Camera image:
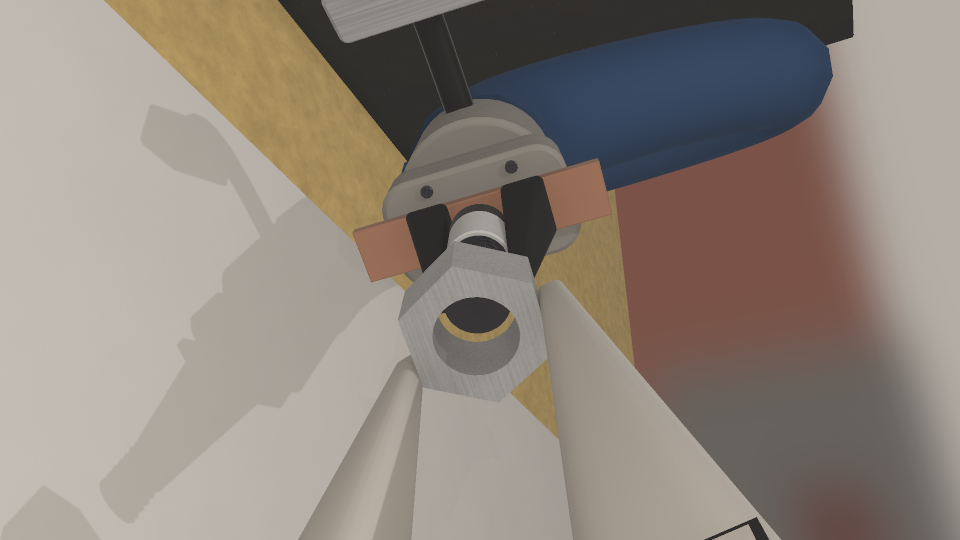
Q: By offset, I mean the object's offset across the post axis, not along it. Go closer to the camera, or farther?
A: Farther.
